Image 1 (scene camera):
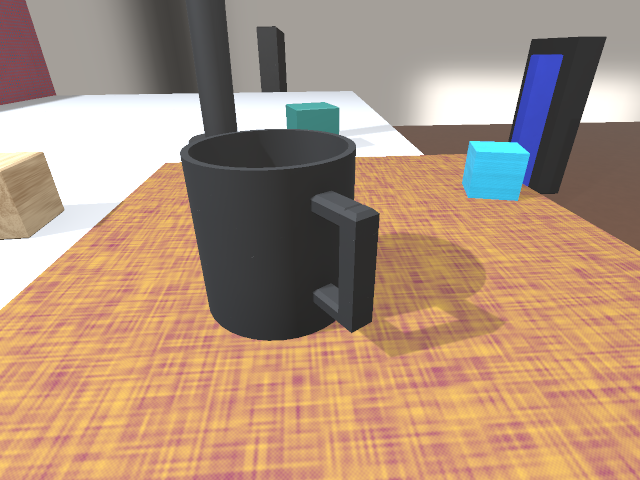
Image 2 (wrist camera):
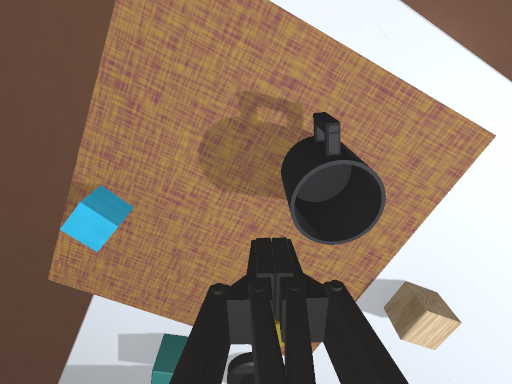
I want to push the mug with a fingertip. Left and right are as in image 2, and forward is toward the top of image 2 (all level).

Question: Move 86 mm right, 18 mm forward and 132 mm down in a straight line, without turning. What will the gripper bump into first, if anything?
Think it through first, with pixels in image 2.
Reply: Path of the gripper's tip: (271, 259) to (357, 150)
Height above the table: 189 mm to 57 mm
After 124 mm, a finger hits the mug at (337, 160).
Answer: The mug
